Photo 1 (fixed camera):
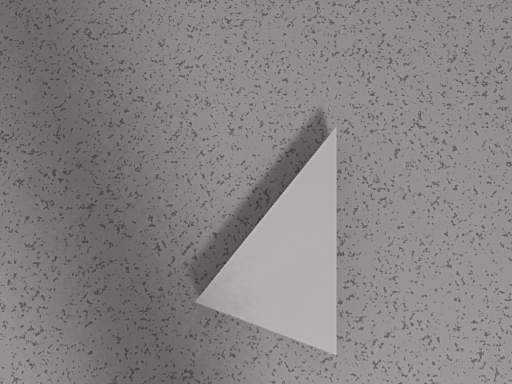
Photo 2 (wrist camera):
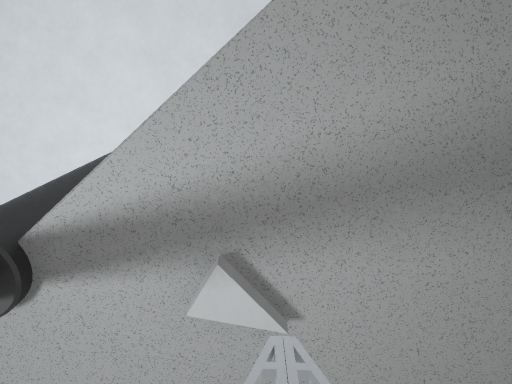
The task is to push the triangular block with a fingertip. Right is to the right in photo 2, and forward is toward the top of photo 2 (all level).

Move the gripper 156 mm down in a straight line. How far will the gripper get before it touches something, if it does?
All the way
